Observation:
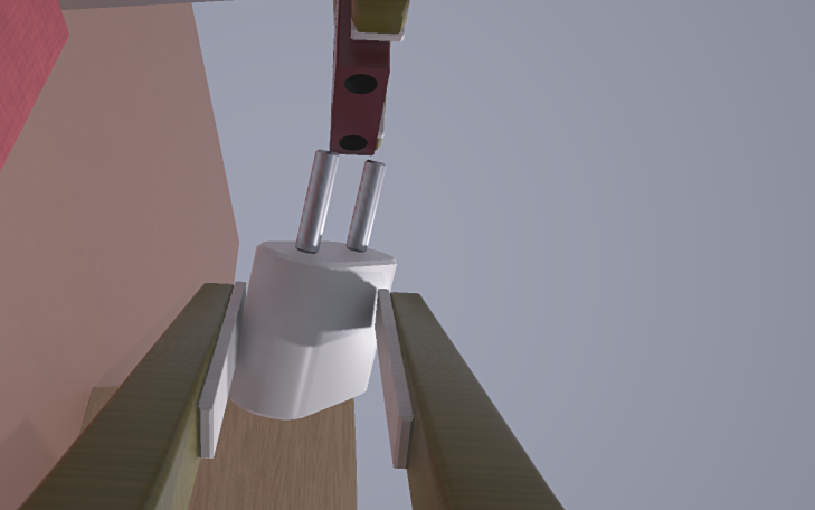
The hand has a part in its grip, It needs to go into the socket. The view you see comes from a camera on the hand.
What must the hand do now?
Swing the part's back end 11 degrees to the right and 31 degrees nearer to the camera, pivoting on its tip. Roll it 29 degrees clockwise, as seen from its back end. Shift the part 5.4 mm nearer to the camera. Then push it straight in.

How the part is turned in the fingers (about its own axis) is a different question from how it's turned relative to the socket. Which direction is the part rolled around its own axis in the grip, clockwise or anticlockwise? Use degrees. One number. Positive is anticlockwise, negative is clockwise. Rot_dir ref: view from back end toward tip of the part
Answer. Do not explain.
32
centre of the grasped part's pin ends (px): [353, 156]
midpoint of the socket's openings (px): [356, 115]
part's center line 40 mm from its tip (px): [308, 356]
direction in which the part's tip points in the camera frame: [0.21, -0.96, -0.17]
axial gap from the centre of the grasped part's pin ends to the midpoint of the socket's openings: 5.5 mm
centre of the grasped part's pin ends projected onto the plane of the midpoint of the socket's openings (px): [354, 131]
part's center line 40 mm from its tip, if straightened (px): [347, 364]
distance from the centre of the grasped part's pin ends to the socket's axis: 5.4 mm
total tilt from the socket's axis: 33 degrees
